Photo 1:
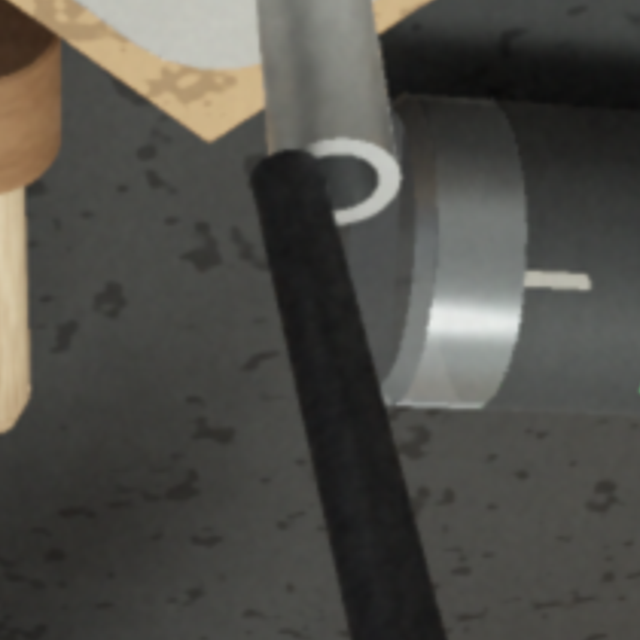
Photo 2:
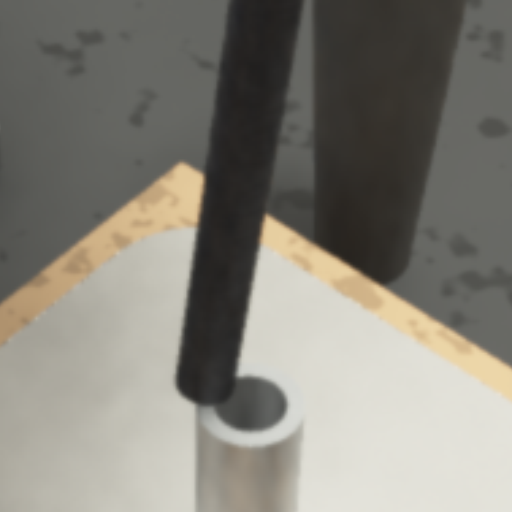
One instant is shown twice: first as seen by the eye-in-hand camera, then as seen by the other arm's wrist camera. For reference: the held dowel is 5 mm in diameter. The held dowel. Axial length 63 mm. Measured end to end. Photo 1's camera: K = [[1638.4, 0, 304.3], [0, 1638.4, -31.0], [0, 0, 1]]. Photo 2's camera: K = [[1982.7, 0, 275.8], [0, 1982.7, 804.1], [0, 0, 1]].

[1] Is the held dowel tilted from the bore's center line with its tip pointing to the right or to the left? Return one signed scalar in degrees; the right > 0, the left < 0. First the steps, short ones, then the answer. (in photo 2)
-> Tip at (204, 386)
30 mm back along its center line: (253, 79)
If it were straight, that would be at (207, 85)
The difference has a component of 45.9 px to the right
At about 14.6 px/mm, that's 45.9 / 14.6 = 3.1 mm
Its rear end leans asin(3.1 / 30) = 6° that way, so its tip points to the left
=> -6
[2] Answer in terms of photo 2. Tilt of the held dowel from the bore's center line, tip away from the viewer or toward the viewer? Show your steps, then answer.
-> Tip at (204, 386)
30 mm back along its center line: (253, 79)
If it were straight, that would be at (207, 85)
The difference has a component of 9.8 px away from the viewer
At about 9.92 px/mm, that's 9.8 / 9.92 = 1.0 mm
Its rear end leans asin(1.0 / 30) = 2° that way, so its tip points toward the viewer
=> Toward
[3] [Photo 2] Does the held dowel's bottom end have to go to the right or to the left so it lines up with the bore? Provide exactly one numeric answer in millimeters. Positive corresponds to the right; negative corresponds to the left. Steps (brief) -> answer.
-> Tip at (204, 386), bore at (250, 403)
Gap along the axis ≈ 0.4 mm
Pushed straight in, it lands at (204, 389)
Its miss has a component of 46.7 px to the left
Scale that way ≈ 12.29 px/mm
Offset = 46.7 / 12.29 = 3.8 mm
=> 3.8
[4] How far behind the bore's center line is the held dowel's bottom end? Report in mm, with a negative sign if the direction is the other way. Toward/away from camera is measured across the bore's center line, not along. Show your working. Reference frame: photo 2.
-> Photo 2: tip at (204, 386), bore at (250, 403)
Photo 1: tip at (285, 170), bore at (335, 183)
Let g be the gap along the axis, d the offset away from photo 2's camera, and s the offset to the right in photo 2
s ≈ -3.8 mm
In photo 2 it looks 1.2 mm out along the axis: 0.67 g + 0.75 d + 0.01 s = 1.2
In photo 1 it looks -1.2 mm out along the axis: 0.76 g - 0.62 d + 0.18 s = -1.2
Solving: g = 0.4 mm, d = 1.3 mm
=> 1.3
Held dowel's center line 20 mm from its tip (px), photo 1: (346, 422)
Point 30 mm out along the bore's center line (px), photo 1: (386, 597)
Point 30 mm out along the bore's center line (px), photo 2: (262, 105)
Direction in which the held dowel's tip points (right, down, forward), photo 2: [-0.14, 0.53, 0.84]
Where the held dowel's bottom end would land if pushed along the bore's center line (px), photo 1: (284, 166)
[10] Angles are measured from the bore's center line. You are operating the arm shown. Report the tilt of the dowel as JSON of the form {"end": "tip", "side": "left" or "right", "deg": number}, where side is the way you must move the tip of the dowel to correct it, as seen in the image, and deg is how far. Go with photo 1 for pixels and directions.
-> {"end": "tip", "side": "right", "deg": 6}
